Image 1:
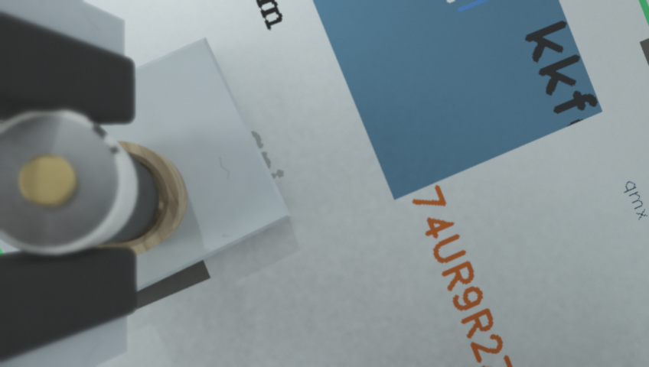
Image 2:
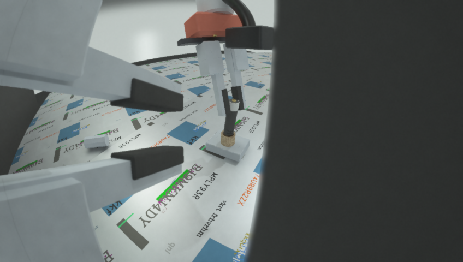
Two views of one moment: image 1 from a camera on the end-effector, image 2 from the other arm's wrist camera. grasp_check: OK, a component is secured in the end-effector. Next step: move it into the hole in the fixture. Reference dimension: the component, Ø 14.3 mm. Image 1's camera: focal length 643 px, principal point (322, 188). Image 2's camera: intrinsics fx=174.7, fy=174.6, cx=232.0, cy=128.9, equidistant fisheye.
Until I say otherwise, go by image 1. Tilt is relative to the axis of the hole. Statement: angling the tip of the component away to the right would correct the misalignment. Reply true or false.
true

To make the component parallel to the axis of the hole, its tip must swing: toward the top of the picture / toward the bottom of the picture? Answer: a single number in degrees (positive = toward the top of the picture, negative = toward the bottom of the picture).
2.9

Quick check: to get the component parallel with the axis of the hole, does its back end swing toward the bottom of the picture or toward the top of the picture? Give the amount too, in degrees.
Down, 2.9°
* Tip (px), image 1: (117, 199)
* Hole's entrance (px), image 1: (118, 199)
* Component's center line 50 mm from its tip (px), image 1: (49, 181)
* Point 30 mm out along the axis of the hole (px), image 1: (70, 203)
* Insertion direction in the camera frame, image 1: [-0.11, 0.00, 0.99]
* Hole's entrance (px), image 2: (228, 133)
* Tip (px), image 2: (228, 132)
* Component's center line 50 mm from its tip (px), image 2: (233, 100)
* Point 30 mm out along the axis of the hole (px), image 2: (229, 114)
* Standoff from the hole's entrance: 0.7 mm
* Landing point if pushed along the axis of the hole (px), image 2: (228, 133)
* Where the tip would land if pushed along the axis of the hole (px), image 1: (118, 199)
